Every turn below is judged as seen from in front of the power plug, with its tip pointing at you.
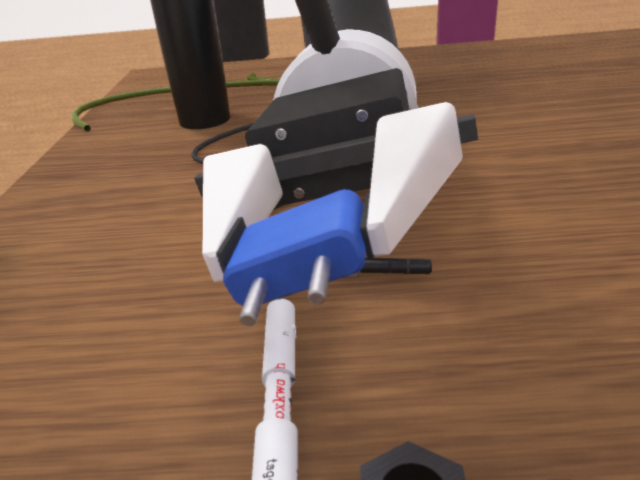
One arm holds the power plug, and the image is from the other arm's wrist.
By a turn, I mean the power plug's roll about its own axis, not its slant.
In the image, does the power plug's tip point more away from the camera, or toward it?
Toward
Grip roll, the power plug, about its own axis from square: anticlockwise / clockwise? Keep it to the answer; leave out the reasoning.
Anticlockwise
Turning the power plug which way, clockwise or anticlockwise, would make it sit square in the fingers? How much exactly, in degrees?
10° clockwise
